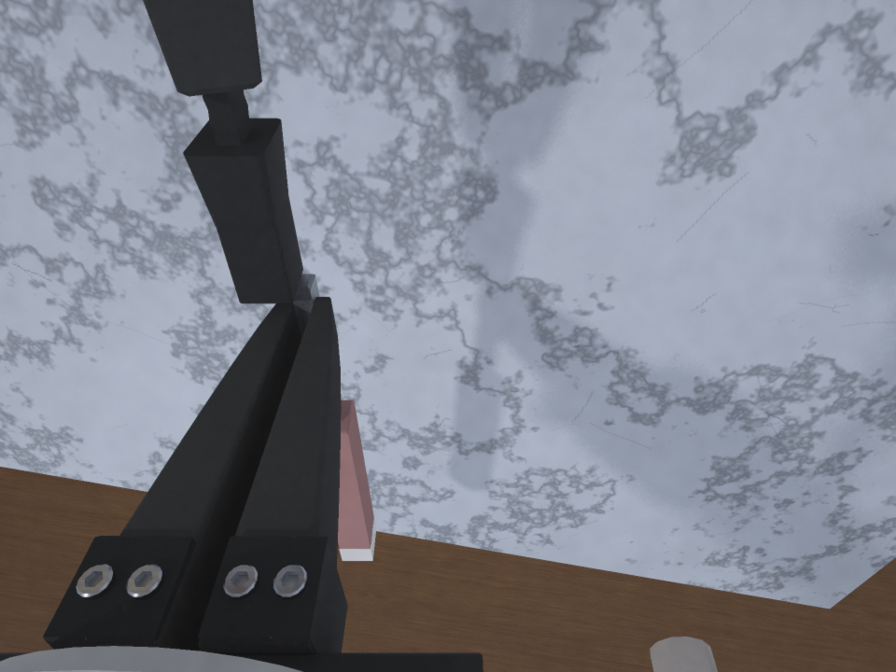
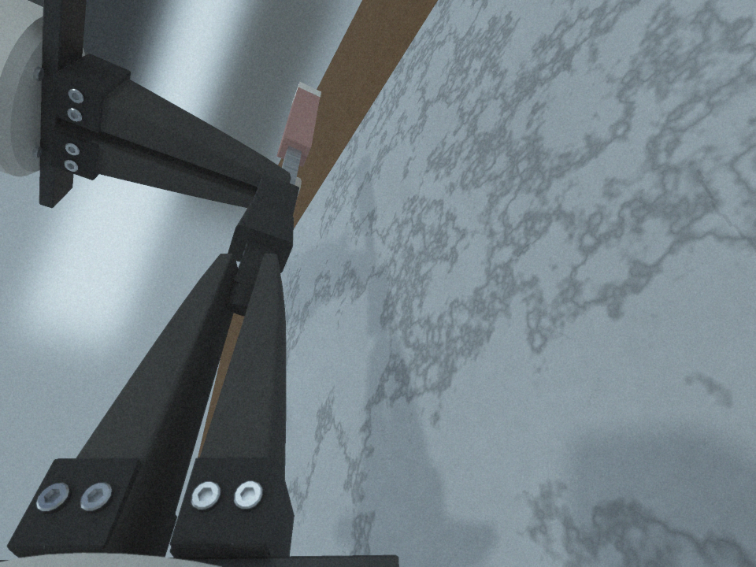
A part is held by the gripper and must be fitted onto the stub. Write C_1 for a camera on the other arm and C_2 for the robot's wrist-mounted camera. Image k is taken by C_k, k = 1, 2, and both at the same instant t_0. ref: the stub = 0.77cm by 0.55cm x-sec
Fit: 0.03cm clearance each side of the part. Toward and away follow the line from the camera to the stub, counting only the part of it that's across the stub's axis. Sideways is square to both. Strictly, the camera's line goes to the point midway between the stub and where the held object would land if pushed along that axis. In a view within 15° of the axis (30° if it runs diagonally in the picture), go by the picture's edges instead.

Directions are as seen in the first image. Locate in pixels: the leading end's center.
(272, 285)

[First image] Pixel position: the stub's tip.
(302, 280)

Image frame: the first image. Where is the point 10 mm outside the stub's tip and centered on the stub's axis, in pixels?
(296, 249)

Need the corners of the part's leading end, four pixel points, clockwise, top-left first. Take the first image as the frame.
(253, 268), (304, 268), (293, 304), (238, 304)

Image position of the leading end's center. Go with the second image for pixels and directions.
(277, 193)

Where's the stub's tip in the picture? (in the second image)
(280, 208)

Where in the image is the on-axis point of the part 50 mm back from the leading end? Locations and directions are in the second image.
(255, 263)

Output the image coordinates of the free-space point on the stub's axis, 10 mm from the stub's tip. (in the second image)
(277, 220)

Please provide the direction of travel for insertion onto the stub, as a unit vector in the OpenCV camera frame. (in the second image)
[-0.04, -0.65, 0.76]

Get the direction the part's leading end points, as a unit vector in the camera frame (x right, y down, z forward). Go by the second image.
[-0.02, -0.65, 0.76]

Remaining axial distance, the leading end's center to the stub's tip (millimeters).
0.8 mm

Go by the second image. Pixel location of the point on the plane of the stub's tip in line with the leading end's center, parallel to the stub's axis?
(277, 192)

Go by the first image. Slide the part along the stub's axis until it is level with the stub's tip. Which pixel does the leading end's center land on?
(273, 288)

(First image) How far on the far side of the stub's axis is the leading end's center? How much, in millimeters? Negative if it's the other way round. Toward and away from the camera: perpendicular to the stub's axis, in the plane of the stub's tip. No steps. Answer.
-1.1

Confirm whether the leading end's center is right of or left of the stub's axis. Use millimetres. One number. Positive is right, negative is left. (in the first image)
-8.2

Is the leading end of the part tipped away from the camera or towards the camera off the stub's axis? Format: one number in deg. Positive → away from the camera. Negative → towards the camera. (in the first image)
+1

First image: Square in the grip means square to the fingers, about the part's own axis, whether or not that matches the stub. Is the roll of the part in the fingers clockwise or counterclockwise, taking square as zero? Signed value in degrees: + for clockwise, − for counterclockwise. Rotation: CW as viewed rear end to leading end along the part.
+24

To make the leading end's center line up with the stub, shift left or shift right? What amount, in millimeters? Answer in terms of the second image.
Right, 3.0 mm

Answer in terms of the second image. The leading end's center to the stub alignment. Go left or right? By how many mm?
Right, 3.0 mm
